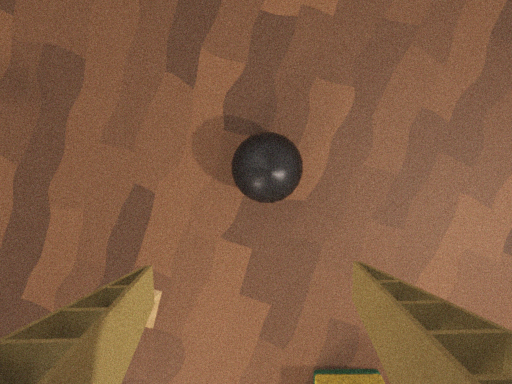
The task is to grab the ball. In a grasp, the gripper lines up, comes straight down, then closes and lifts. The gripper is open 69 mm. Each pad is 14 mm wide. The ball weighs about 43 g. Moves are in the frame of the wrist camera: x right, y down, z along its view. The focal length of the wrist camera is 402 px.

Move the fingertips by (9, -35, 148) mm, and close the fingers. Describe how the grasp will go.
It's held firmly, and lifts cleanly.

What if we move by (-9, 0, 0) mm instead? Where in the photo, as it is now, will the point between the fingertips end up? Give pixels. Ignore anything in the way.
(227, 282)

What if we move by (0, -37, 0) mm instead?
(253, 176)
